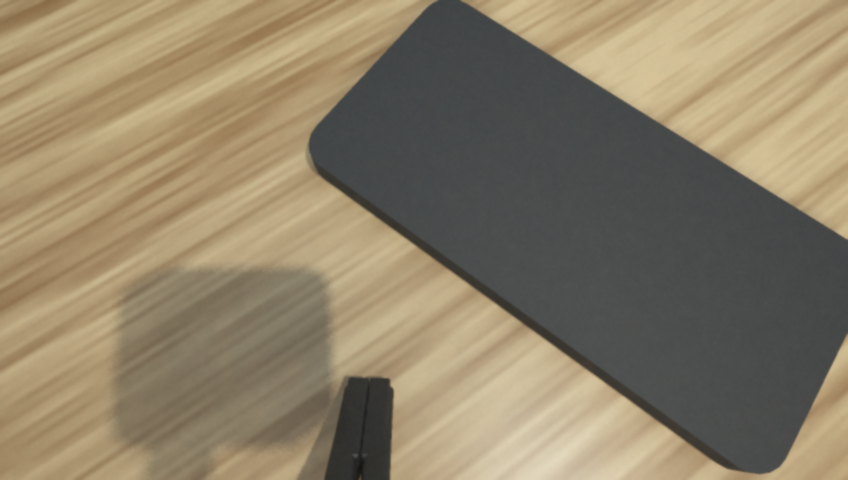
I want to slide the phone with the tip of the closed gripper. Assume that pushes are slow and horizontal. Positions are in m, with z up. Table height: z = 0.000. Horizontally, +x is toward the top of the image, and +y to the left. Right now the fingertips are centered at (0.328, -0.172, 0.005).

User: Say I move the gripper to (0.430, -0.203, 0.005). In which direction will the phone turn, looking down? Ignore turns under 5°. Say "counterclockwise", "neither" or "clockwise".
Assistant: clockwise
